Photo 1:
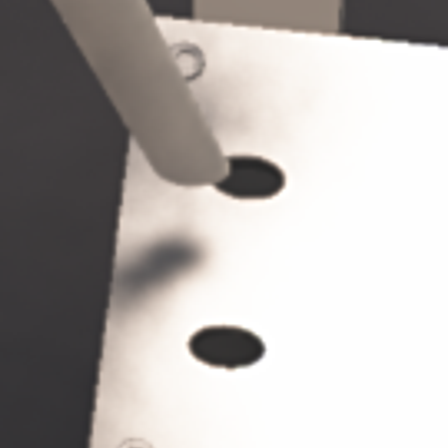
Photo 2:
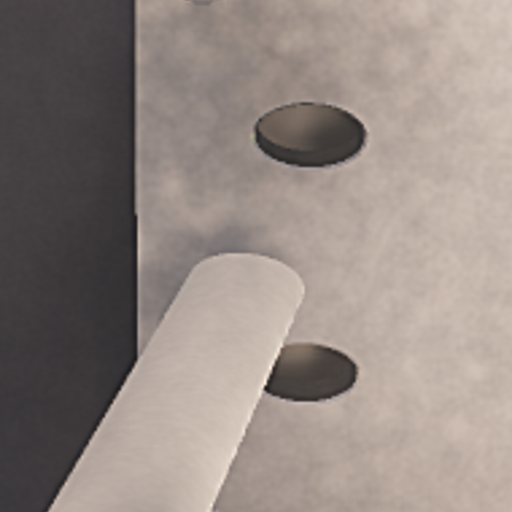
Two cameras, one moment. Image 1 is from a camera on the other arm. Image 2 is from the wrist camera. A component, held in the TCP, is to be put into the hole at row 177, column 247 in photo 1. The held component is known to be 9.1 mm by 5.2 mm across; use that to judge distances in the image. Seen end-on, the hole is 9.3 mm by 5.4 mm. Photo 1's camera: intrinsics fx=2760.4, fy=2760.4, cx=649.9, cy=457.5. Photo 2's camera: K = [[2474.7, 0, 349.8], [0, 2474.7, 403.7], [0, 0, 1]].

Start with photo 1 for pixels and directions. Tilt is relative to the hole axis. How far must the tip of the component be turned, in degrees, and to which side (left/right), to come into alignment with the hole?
6.4 degrees, left

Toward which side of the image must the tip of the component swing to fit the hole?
Left

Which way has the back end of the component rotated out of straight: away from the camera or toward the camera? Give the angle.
Away from the camera, 3.7°

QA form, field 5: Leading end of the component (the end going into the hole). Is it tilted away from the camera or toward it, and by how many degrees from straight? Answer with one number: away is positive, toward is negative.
-3.7°

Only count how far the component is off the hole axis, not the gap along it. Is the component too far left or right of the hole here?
left

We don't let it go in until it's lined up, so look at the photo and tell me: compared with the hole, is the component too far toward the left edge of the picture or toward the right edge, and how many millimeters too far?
Toward the left edge, 6.2 mm

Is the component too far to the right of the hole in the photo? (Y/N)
N

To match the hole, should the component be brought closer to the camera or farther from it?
Farther
